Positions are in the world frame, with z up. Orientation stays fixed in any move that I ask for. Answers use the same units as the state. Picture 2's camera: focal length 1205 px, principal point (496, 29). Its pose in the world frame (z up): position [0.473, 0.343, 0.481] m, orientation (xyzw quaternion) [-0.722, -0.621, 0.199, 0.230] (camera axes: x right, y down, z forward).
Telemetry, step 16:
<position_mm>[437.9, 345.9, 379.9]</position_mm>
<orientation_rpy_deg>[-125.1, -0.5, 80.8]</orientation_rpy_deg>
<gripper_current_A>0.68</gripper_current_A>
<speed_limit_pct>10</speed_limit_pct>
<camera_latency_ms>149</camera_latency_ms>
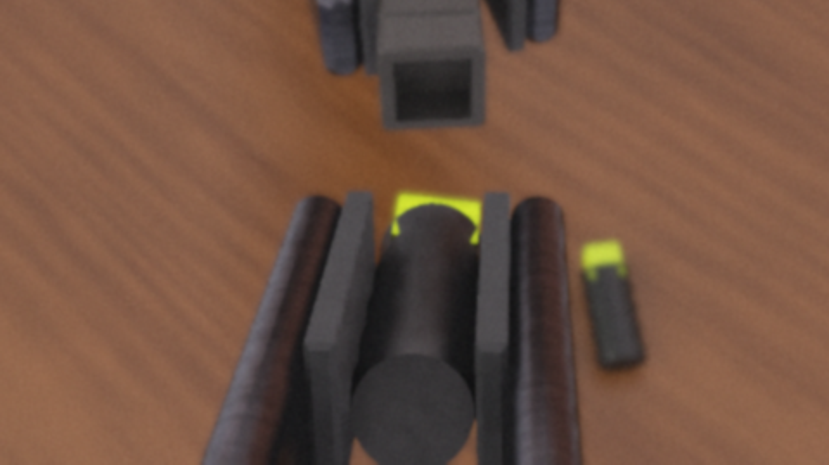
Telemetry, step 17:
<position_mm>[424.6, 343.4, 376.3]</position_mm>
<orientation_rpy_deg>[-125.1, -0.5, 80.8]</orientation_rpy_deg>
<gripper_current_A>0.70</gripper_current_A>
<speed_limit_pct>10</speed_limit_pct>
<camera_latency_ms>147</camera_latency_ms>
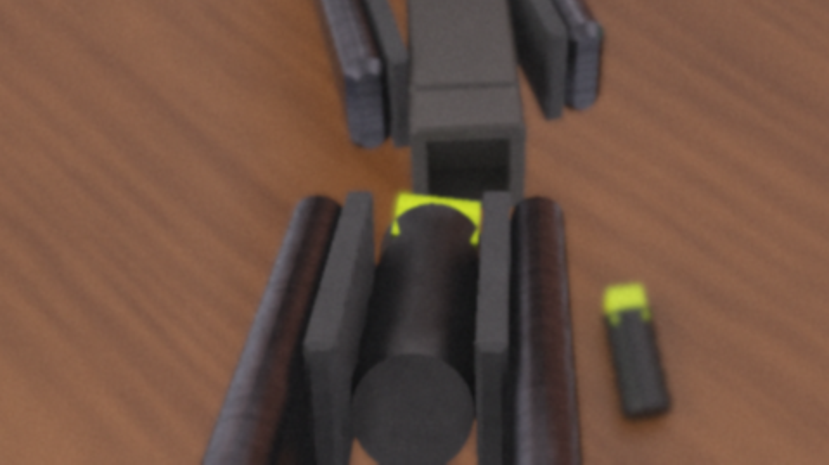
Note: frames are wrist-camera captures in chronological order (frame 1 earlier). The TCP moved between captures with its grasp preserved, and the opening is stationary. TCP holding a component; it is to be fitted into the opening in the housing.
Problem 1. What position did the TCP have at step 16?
[437.9, 345.9, 379.9]
